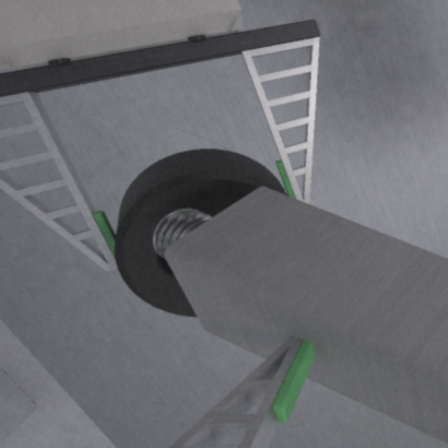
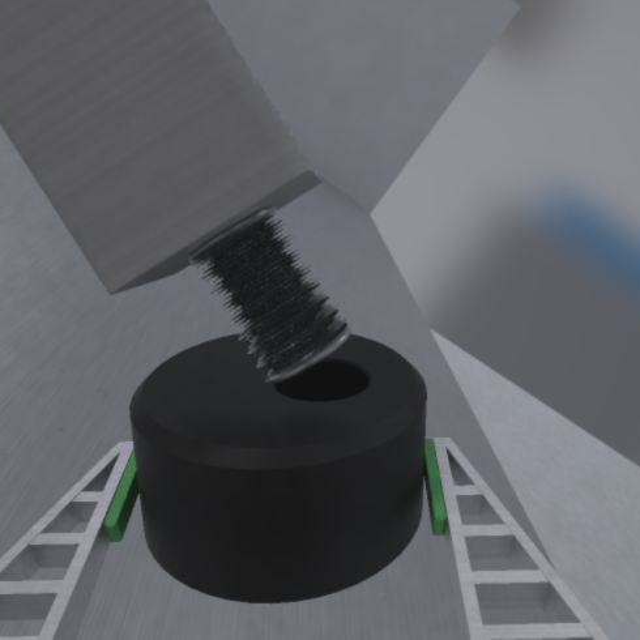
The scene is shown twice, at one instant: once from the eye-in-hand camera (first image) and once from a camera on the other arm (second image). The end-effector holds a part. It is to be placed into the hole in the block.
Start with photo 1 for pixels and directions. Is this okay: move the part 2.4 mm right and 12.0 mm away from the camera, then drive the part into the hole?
Not yet. Swing the part's back end 33 degrees left, pivoting on its tip. Then make that move, and slide it straight in.
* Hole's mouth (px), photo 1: (191, 255)
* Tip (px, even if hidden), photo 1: (179, 233)
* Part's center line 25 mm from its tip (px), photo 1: (242, 260)
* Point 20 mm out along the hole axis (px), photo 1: (194, 286)
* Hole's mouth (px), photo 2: (321, 378)
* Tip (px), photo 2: (311, 356)
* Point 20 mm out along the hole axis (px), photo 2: (319, 270)
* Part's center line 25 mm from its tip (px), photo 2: (223, 218)
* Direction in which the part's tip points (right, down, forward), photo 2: [0.52, 0.84, 0.11]
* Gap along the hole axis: 9.5 mm
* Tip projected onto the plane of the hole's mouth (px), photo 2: (312, 411)
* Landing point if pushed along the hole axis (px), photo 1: (178, 220)
